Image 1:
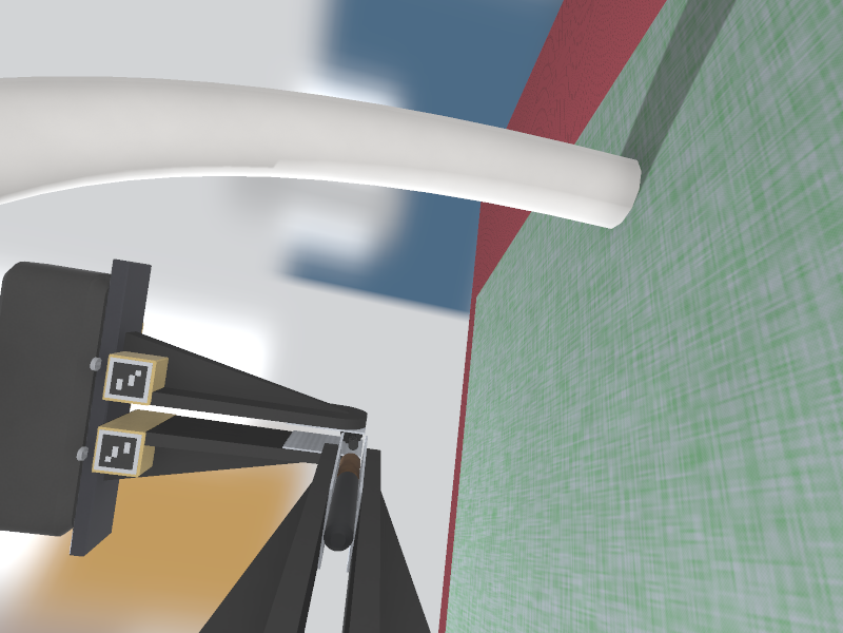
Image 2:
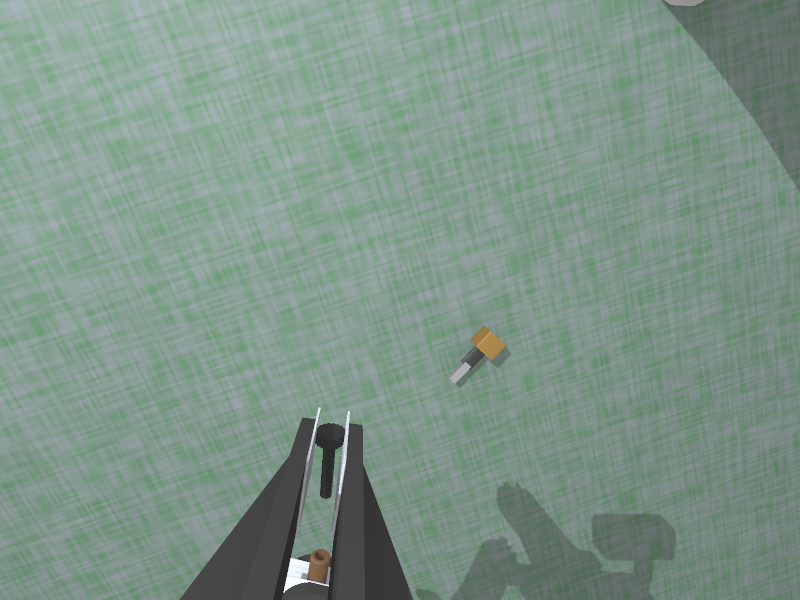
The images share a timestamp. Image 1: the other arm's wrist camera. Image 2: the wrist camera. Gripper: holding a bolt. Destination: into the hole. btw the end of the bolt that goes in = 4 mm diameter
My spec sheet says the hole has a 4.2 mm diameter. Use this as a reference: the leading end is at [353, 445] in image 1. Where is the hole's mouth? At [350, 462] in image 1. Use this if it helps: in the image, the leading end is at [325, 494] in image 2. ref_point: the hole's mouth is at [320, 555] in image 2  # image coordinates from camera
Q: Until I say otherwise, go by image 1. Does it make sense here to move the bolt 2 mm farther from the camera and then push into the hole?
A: Not yet. That move goes the wrong way. Swing the bolt's tail end 4° right and 4° closer to the camera, pivoting on its leading end. Shift the bolt 2 mm closer to the camera. Then slide it straight in.
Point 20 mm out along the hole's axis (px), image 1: [353, 444]
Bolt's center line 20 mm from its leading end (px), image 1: [352, 433]
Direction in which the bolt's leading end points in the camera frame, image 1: [0.17, -0.02, -0.98]
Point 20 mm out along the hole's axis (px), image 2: [328, 504]
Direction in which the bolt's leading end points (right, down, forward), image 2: [-0.11, 0.96, 0.27]
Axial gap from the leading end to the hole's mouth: 23 mm
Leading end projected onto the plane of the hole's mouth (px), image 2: [316, 554]
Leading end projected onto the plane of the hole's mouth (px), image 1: [349, 467]
